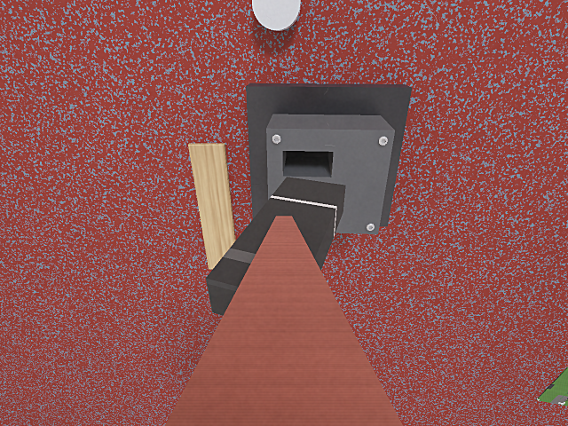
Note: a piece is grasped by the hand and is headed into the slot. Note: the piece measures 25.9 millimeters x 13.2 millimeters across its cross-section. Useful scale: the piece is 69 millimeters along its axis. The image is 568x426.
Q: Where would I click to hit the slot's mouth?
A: (307, 164)

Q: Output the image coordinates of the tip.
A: (315, 193)

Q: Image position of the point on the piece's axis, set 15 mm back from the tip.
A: (305, 210)

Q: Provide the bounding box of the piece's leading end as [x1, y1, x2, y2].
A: [289, 178, 343, 209]

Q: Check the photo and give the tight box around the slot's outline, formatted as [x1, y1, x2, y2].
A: [282, 150, 333, 177]

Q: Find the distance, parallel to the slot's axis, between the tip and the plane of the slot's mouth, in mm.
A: 43 mm

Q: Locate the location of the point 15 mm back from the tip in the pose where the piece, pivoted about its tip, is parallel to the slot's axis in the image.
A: (316, 209)

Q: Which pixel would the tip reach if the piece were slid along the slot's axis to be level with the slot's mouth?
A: (313, 161)

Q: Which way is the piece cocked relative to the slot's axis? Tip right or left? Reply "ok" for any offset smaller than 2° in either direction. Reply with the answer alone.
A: right

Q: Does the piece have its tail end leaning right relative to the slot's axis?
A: no

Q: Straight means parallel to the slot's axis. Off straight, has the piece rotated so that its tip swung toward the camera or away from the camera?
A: Toward the camera

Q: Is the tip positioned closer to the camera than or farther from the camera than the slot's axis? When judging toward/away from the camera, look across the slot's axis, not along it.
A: closer

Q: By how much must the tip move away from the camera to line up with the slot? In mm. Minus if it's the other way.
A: 2

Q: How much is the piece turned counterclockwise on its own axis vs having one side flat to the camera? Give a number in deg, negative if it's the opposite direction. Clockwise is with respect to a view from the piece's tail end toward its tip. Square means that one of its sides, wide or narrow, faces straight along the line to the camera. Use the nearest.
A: 23.7
